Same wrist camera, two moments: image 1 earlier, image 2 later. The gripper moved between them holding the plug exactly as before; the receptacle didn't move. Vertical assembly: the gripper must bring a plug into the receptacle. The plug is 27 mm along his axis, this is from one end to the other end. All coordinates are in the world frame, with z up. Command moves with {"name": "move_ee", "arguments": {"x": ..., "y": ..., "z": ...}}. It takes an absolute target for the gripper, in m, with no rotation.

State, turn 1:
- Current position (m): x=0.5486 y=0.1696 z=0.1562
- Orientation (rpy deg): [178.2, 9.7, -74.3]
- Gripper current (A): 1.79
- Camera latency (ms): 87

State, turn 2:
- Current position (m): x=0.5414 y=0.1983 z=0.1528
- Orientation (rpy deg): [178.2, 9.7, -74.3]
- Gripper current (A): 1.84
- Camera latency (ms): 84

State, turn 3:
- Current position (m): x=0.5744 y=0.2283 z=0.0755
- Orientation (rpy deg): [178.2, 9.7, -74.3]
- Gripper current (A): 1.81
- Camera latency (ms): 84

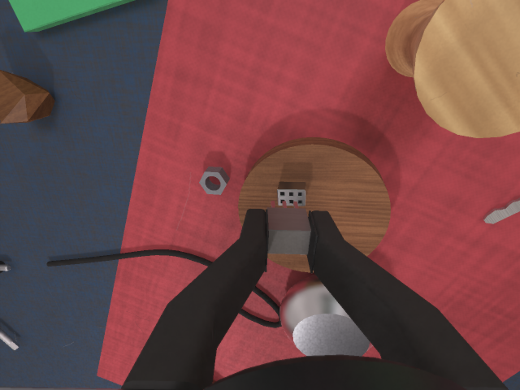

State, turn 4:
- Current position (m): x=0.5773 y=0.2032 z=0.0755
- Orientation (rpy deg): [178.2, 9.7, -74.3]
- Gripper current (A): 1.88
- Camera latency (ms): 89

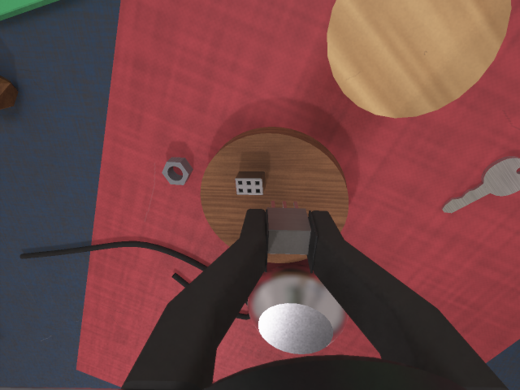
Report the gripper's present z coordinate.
0.0755 m

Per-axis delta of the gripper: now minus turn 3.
x=0.0029 y=-0.0251 z=0.0000
